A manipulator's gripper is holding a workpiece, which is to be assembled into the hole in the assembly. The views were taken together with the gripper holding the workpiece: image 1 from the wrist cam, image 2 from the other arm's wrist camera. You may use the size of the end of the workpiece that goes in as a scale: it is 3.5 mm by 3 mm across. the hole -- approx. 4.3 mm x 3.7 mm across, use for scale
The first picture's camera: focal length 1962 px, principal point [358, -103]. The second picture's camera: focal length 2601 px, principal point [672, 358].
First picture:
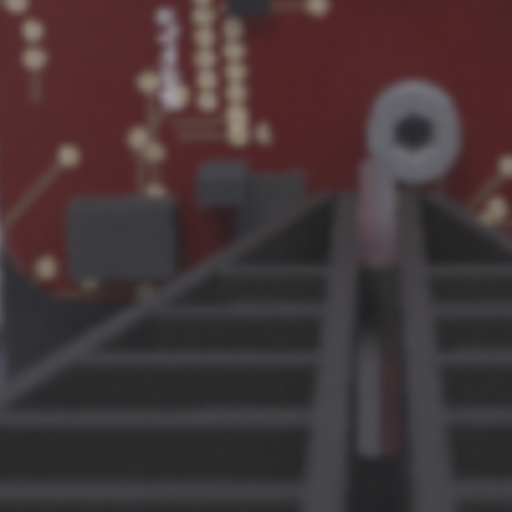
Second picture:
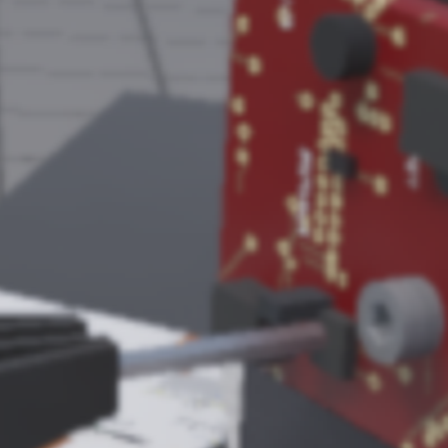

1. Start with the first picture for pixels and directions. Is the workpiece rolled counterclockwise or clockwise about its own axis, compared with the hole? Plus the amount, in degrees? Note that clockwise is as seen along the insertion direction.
Hard to tell from this view: somewhere between 10° clockwise and 24° counterclockwise. A closer look or another angle would help.
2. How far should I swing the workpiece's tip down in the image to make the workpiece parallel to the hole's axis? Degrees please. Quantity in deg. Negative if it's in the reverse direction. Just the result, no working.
0
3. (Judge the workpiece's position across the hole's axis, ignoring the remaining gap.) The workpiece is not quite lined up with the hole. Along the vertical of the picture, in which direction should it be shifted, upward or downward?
Upward
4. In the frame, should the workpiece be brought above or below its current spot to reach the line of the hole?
Above
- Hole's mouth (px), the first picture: [414, 137]
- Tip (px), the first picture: [376, 171]
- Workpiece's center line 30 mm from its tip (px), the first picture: [377, 257]
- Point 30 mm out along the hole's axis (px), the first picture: [420, 215]
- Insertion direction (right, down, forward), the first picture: [0.01, -0.09, 1.00]
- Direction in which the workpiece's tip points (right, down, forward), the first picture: [0.01, -0.09, 1.00]
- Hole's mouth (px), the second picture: [380, 323]
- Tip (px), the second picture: [319, 336]
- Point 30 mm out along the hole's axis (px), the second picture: [135, 360]
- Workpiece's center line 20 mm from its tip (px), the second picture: [157, 361]
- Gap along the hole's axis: 5.3 mm
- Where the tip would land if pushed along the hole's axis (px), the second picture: [359, 330]
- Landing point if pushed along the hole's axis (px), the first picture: [376, 159]
